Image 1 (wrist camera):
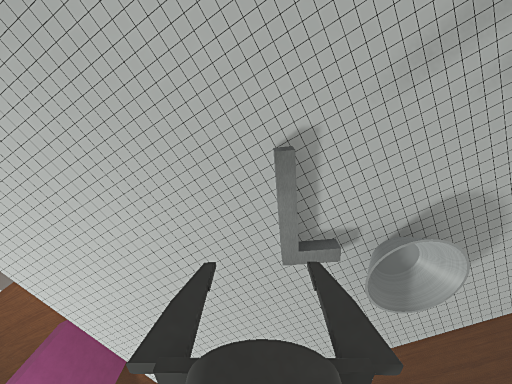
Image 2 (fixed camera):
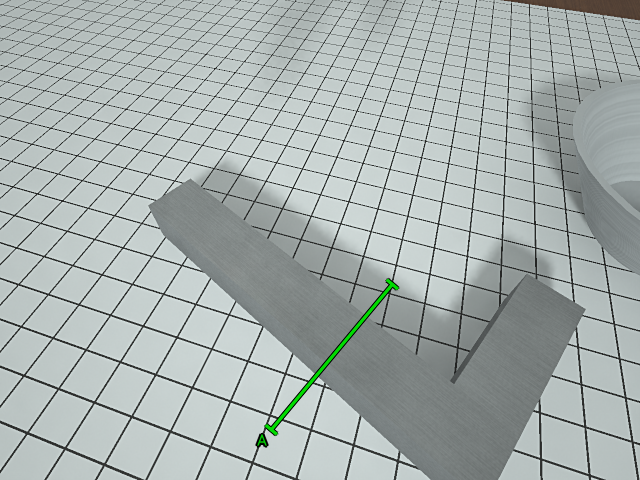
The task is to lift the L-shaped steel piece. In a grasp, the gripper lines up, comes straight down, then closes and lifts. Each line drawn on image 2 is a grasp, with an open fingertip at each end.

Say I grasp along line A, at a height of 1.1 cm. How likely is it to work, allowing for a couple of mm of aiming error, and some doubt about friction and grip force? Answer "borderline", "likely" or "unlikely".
likely

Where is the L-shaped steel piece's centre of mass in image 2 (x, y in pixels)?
(352, 323)
